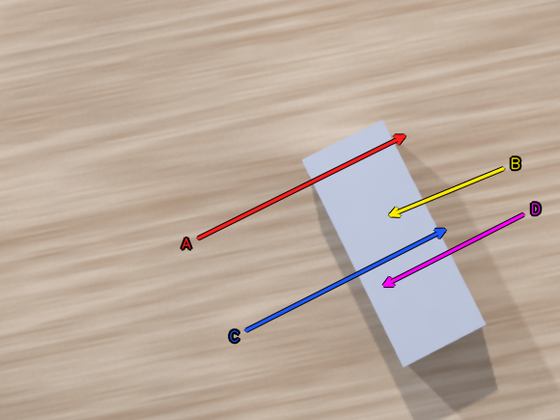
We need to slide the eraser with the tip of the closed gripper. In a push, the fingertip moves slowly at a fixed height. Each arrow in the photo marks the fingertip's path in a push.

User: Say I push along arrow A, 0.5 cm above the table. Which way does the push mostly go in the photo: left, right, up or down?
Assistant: right

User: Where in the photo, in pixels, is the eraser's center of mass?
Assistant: [392, 241]

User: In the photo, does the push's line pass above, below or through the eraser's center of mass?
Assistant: Above it

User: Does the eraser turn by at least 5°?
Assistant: Yes.
